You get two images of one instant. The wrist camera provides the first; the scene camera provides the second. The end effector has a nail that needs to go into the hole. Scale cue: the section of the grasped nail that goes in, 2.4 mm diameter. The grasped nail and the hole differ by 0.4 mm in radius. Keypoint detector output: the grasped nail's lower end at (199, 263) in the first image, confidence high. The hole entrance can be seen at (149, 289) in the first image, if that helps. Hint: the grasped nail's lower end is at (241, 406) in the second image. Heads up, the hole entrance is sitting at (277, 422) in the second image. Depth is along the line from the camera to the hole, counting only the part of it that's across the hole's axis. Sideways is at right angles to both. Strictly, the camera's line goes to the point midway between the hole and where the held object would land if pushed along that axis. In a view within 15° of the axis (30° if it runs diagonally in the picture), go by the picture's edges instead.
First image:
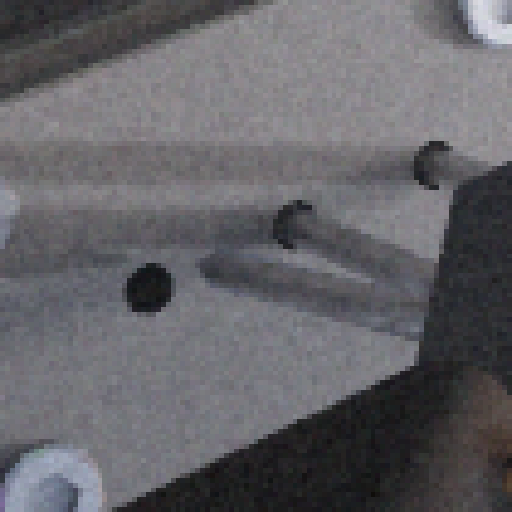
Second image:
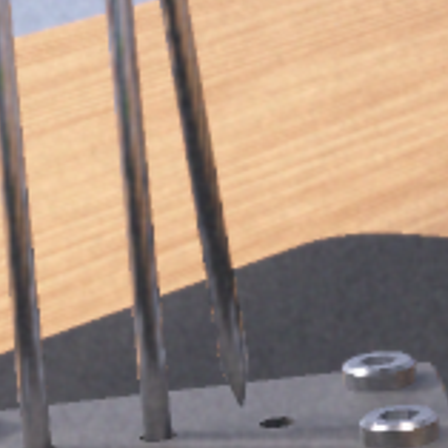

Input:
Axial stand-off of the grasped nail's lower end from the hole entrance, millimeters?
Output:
2.0 mm
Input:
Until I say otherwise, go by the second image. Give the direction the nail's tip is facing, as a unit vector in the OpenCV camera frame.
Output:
[0.15, 0.98, 0.12]
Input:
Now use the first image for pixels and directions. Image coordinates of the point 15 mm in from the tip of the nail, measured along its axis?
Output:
(299, 288)
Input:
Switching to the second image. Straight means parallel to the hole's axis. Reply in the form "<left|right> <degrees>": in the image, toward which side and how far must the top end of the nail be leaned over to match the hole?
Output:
right 4
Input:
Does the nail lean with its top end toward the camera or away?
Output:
toward
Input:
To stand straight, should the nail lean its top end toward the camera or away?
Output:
away
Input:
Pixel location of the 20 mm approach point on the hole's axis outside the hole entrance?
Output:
(257, 192)
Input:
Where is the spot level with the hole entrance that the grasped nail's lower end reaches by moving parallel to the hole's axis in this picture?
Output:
(243, 429)
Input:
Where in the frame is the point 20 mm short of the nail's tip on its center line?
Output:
(203, 180)
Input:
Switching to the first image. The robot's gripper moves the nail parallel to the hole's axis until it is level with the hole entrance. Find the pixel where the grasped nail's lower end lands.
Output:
(189, 258)
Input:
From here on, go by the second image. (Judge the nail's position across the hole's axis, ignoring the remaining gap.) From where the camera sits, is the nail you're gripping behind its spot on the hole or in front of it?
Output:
In front
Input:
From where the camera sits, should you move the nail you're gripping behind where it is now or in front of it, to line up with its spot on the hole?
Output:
Behind
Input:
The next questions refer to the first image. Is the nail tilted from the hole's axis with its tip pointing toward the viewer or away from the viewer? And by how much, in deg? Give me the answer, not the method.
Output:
1 degree toward
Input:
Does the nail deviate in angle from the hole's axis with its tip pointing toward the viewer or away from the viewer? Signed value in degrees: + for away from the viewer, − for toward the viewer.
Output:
-1
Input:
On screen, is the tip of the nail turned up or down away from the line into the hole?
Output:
down
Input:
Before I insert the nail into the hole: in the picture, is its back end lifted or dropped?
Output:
Lifted
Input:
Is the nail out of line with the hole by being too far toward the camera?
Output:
No
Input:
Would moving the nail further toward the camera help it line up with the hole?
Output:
Yes
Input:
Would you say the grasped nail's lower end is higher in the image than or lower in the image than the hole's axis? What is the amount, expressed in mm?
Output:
2.8 mm higher
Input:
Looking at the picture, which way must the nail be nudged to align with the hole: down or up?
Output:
Down
